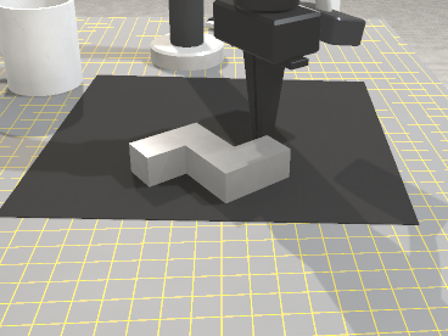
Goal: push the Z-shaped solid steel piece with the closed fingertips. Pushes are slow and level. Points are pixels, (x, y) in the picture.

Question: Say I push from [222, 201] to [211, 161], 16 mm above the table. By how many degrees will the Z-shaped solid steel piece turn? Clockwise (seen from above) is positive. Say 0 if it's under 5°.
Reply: -17
